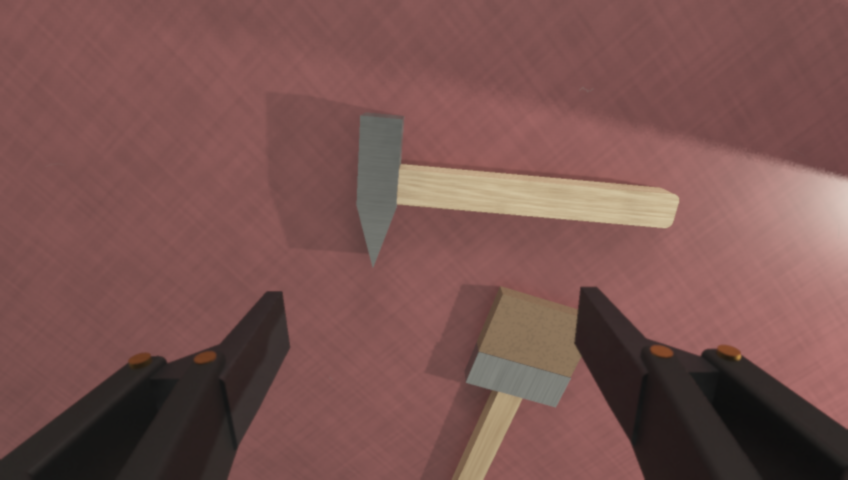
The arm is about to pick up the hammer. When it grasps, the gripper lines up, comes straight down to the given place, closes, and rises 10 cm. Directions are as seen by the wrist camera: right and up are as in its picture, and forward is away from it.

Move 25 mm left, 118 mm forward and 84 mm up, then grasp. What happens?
It's held firmly, and lifts cleanly.

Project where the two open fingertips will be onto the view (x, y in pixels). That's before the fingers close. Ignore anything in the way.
[305, 139] and [465, 136]

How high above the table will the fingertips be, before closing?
7 mm

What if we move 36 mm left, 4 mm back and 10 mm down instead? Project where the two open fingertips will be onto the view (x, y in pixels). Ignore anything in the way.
[169, 354] and [466, 350]

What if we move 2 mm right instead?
[292, 320] and [582, 316]

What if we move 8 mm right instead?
[310, 320] and [601, 316]

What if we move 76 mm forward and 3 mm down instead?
[333, 299] and [524, 296]

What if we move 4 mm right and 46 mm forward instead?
[329, 300] and [549, 297]

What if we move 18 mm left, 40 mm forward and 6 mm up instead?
[272, 289] and [499, 285]

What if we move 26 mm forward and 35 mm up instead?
[307, 216] and [553, 212]
